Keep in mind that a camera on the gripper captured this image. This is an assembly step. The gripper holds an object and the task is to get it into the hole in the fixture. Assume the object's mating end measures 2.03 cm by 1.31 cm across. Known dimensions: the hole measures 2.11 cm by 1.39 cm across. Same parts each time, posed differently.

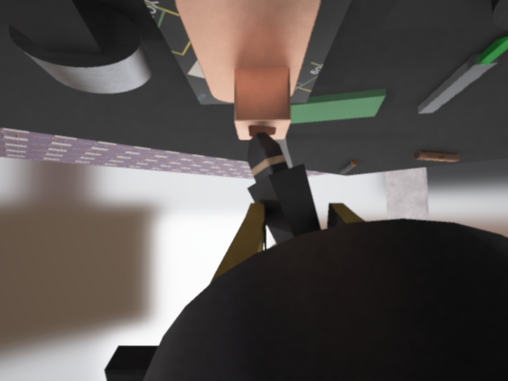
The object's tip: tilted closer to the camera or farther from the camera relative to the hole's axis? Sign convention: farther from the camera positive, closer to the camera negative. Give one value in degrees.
-0.4
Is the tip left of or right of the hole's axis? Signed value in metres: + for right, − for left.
-0.002
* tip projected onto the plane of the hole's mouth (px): [257, 132]
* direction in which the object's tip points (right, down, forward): [-0.36, -0.93, 0.08]

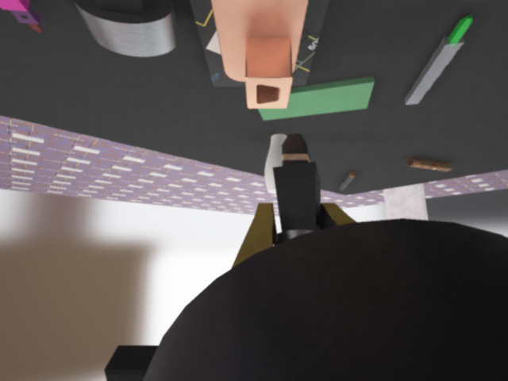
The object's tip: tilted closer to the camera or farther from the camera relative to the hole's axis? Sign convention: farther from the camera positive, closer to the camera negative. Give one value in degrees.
8.0
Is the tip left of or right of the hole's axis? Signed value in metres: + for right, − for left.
0.015
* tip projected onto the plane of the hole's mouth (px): [294, 92]
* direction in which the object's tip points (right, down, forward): [0.00, -0.94, 0.35]

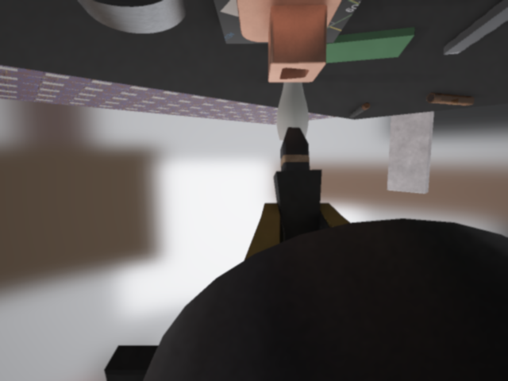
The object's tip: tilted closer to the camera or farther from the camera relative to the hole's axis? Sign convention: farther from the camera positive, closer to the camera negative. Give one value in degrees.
10.5
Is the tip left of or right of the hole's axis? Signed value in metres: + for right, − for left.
0.000
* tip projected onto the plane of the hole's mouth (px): [293, 71]
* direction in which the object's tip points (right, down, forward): [-0.04, -1.00, 0.07]

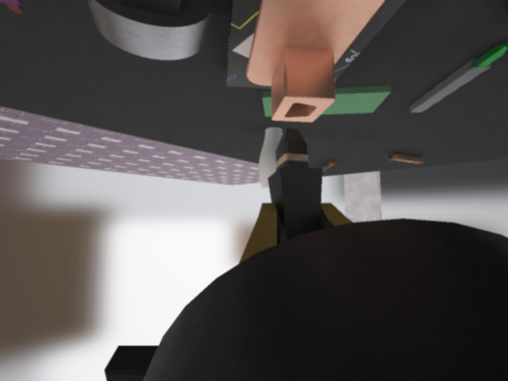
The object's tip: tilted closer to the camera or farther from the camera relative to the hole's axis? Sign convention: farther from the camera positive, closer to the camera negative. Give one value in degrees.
2.1
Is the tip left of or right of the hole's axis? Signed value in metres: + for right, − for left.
-0.006
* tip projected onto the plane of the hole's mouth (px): [290, 109]
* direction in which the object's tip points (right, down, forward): [-0.04, -0.99, 0.14]

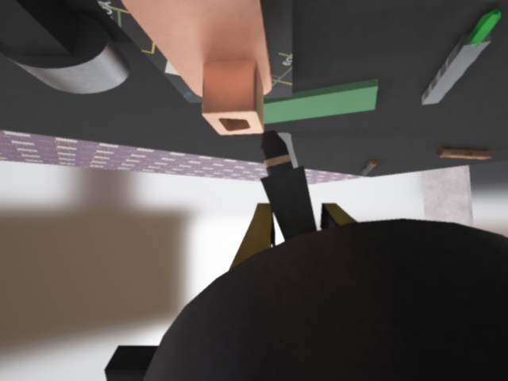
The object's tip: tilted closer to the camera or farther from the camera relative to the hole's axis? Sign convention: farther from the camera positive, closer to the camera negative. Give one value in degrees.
-0.1
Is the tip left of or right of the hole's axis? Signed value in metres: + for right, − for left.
0.017
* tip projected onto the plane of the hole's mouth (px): [268, 125]
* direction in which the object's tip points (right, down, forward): [-0.28, -0.96, 0.09]

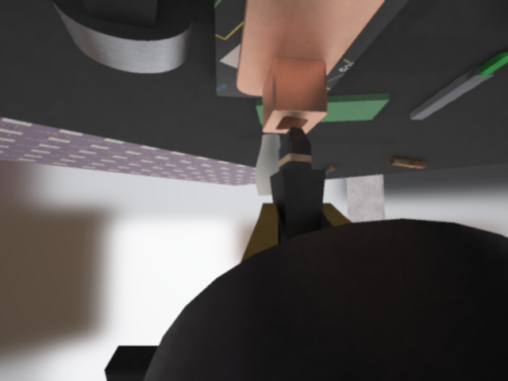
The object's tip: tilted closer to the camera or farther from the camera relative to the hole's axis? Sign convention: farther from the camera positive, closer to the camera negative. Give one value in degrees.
0.0
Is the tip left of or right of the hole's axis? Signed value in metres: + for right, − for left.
0.001
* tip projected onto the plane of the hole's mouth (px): [294, 125]
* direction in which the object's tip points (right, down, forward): [0.00, -0.99, 0.10]

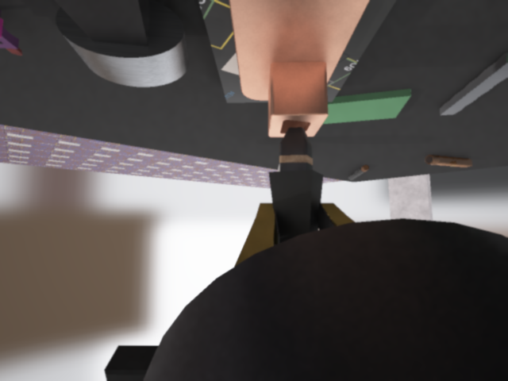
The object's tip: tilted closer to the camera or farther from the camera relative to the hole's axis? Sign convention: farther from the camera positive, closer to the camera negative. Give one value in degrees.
-3.2
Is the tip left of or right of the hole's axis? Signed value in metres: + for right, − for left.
0.001
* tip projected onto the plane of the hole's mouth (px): [297, 128]
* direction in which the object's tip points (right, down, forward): [0.00, -1.00, 0.05]

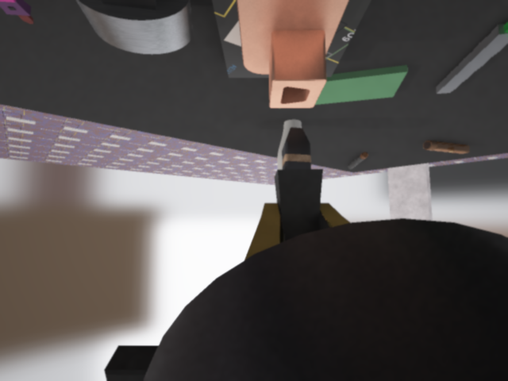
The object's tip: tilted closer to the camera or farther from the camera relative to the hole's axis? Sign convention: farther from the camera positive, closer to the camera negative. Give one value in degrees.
0.0
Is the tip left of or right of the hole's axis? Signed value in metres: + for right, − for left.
0.000
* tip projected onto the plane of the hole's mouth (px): [295, 95]
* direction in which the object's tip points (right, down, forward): [0.00, -0.99, 0.10]
